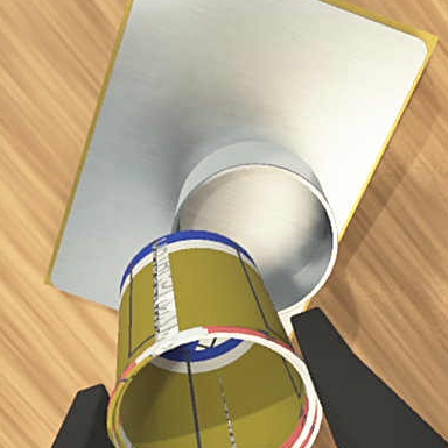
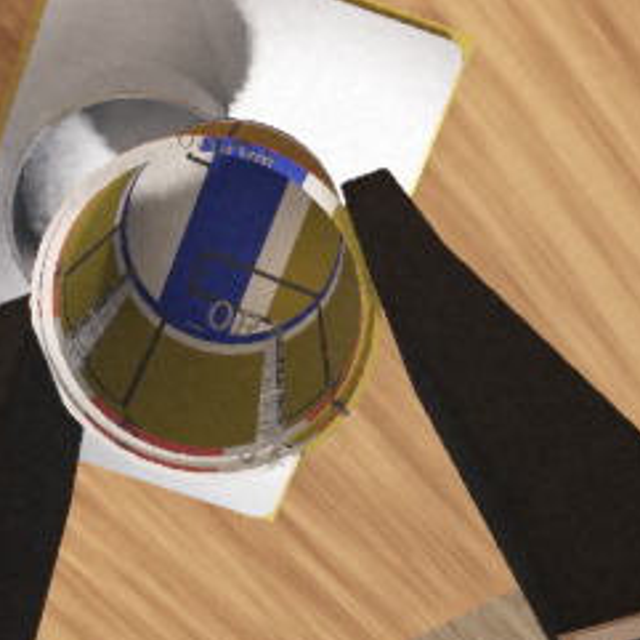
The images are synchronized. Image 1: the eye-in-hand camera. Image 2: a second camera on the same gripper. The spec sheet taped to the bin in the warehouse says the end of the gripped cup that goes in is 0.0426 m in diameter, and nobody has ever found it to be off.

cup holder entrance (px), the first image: [253, 245]
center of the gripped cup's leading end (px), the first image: [190, 294]
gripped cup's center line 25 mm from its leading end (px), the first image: [199, 341]
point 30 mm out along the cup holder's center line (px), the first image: [255, 281]
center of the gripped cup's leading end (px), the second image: [231, 229]
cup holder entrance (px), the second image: [132, 217]
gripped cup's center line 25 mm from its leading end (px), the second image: [221, 258]
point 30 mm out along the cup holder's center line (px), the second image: [131, 264]
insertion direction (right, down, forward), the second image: [0.01, -0.22, 0.98]
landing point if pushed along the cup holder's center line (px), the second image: [221, 190]
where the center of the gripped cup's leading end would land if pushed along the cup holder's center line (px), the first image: [195, 260]
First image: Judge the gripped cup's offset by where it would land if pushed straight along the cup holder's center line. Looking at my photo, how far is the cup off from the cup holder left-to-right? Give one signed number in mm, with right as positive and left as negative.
-19.0 mm
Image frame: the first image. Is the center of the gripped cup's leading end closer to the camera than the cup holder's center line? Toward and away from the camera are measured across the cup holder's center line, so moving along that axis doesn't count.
no
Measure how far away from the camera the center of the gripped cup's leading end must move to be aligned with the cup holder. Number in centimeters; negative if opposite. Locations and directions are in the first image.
-0.62
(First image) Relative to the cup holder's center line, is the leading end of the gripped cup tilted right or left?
left
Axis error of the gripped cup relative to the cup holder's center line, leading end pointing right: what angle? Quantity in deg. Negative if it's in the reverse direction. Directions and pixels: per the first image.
-9
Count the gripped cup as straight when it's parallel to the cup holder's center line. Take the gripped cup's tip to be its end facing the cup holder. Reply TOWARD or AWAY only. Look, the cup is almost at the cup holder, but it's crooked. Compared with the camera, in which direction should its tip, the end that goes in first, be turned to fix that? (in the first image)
AWAY
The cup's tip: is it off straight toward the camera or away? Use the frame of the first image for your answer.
Toward, by 6°.
